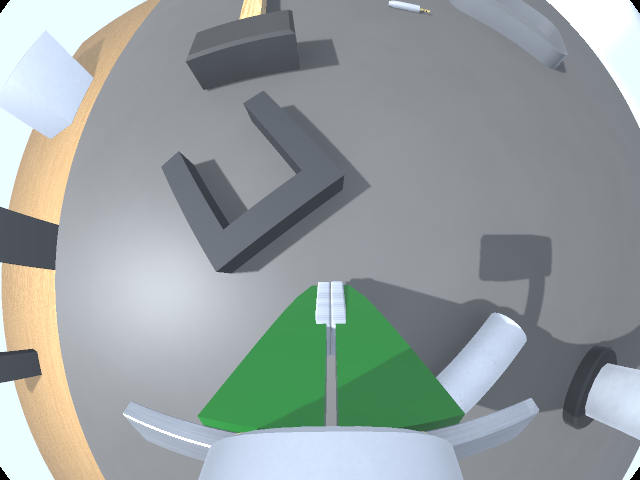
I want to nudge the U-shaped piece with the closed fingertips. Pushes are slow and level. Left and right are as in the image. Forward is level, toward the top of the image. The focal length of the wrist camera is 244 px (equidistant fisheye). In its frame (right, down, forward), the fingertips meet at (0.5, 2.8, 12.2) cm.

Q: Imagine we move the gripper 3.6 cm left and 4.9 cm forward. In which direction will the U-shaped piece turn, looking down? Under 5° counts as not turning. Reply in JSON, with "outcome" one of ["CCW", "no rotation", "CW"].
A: {"outcome": "no rotation"}

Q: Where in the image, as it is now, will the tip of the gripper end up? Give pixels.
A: (264, 203)

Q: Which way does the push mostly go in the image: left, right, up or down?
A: up

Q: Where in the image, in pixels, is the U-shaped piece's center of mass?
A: (251, 183)
